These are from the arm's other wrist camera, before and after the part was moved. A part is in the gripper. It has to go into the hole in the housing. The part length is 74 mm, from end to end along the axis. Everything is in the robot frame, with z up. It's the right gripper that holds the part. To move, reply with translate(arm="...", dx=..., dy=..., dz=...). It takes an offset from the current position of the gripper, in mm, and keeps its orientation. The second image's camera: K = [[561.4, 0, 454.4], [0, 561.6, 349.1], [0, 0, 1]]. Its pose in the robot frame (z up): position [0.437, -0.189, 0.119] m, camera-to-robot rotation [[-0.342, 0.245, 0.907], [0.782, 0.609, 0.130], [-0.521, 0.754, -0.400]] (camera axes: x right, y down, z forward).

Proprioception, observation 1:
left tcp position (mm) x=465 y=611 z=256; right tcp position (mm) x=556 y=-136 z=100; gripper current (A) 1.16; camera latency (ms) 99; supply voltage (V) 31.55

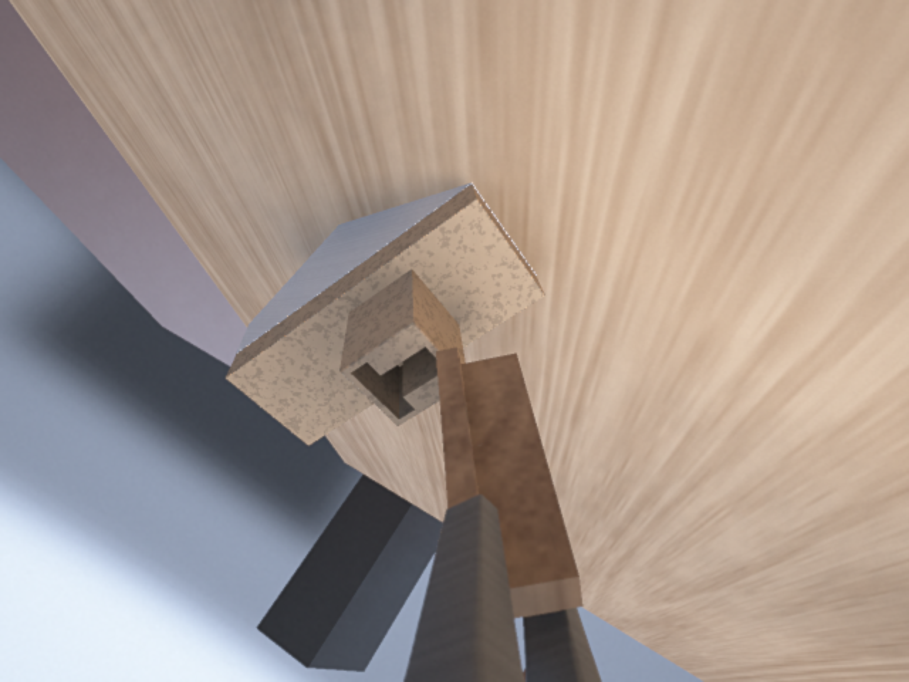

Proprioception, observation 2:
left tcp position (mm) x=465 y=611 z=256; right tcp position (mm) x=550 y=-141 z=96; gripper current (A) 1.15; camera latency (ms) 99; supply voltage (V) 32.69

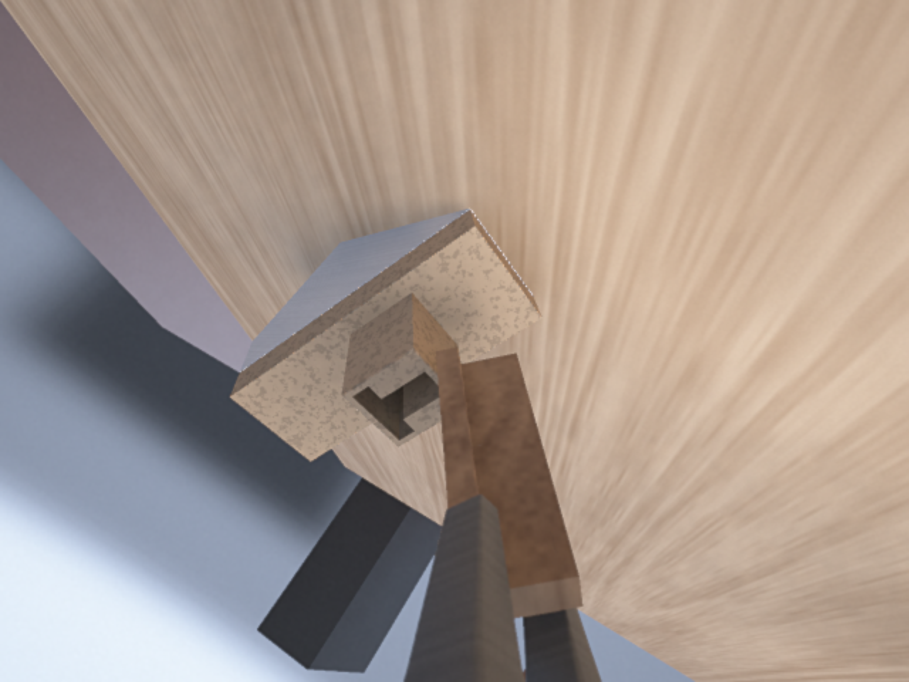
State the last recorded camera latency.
99 ms
